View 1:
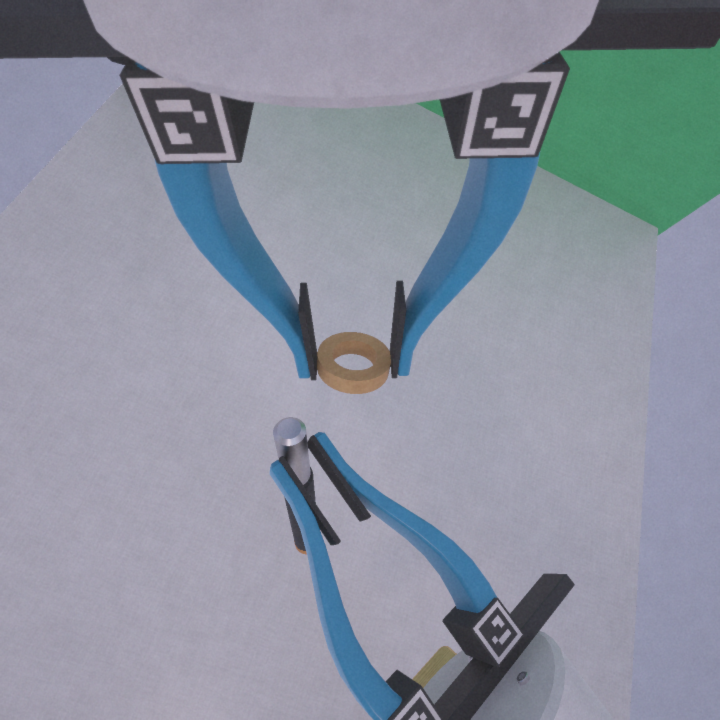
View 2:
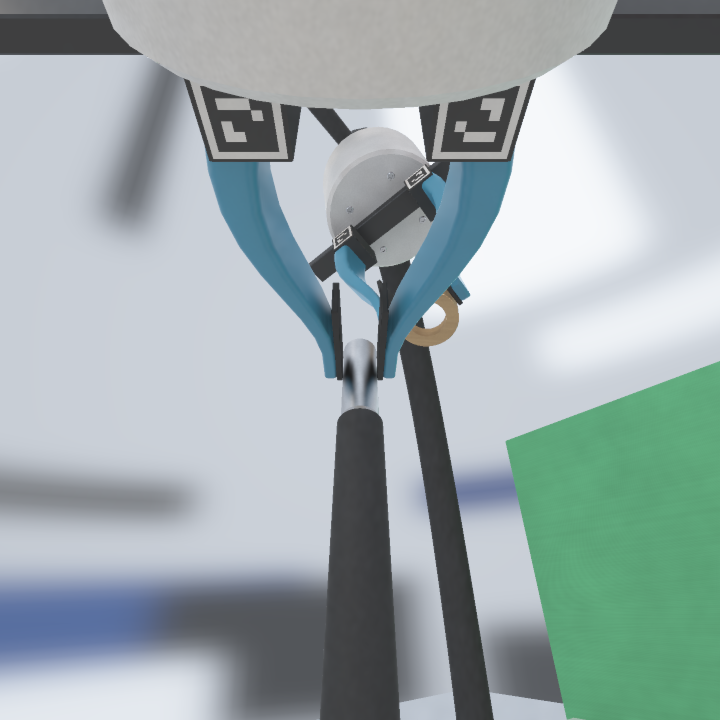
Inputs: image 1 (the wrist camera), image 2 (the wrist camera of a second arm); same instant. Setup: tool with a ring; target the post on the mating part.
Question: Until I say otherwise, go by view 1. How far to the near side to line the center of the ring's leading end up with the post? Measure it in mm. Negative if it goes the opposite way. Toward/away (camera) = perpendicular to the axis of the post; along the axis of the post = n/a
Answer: +15.4
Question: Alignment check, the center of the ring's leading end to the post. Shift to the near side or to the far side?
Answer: near side
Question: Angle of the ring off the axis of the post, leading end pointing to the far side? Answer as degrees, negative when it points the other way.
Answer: -8
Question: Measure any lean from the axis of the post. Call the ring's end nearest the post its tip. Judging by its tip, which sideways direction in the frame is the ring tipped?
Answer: Left
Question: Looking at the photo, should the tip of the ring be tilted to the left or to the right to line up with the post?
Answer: To the right.
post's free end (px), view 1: (289,428)
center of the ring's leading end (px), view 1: (353,368)
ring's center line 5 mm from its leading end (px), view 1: (354,359)
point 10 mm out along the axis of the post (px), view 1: (287,415)
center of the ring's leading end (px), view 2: (426,319)
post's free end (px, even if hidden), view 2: (359,348)
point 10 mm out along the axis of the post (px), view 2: (359,336)
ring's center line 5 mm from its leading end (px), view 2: (426,314)
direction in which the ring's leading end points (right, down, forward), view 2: [-0.14, 0.55, -0.83]
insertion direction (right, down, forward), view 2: [0.00, 0.61, -0.79]
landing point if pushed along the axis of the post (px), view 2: (432,343)
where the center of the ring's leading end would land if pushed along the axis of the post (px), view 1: (351,395)
